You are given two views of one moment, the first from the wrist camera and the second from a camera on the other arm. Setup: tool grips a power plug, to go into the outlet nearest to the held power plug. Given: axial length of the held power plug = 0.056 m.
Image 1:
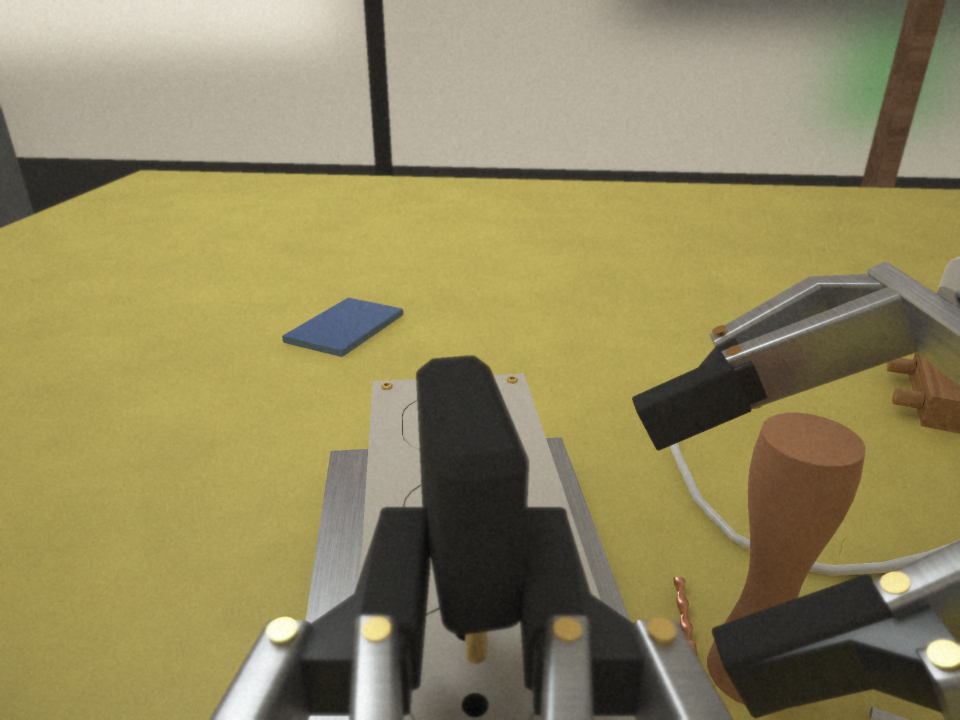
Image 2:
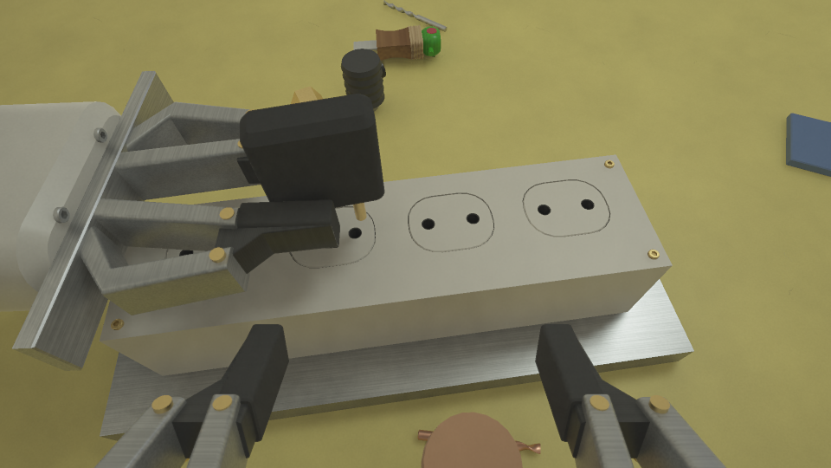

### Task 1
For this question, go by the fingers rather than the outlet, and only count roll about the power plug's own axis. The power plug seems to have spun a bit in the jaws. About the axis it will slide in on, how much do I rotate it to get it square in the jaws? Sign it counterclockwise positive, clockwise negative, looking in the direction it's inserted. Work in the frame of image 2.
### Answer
-10°

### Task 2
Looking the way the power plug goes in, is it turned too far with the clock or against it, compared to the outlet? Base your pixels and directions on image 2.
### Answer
Against it

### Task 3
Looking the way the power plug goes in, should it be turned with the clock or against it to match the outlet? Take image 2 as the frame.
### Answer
With it

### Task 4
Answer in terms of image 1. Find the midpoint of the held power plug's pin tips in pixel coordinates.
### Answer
[468, 620]

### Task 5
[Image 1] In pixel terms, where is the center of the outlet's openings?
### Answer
[470, 666]

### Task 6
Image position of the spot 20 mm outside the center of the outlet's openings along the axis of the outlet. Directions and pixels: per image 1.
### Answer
[470, 599]

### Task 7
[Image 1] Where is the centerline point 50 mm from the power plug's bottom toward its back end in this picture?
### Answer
[466, 426]

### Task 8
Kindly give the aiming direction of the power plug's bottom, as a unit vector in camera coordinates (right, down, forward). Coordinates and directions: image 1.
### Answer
[0.00, 0.88, 0.47]

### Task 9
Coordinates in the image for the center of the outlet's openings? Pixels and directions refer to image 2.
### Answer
[332, 235]

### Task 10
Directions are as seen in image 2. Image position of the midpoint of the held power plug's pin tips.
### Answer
[337, 221]

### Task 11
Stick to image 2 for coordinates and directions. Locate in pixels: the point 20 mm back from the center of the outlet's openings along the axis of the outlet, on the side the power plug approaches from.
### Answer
[322, 207]

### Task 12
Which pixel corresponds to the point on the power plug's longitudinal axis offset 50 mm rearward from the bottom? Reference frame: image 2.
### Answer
[309, 127]

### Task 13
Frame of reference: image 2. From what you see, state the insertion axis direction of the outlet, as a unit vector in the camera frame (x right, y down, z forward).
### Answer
[0.02, 0.54, 0.84]

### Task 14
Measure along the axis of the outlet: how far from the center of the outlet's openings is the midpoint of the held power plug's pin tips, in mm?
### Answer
9.7 mm

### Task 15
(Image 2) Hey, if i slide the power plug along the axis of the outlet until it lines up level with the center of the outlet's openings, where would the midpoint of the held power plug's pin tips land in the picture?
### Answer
[341, 234]

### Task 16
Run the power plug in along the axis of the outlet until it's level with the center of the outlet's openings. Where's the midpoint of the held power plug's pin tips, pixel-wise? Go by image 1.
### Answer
[468, 651]

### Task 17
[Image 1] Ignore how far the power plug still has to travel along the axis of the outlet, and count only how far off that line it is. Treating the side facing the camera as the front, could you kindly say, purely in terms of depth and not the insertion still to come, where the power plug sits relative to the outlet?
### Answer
Behind it

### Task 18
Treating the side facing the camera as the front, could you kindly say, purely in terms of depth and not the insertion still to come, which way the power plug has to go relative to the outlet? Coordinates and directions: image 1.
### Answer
Toward the front
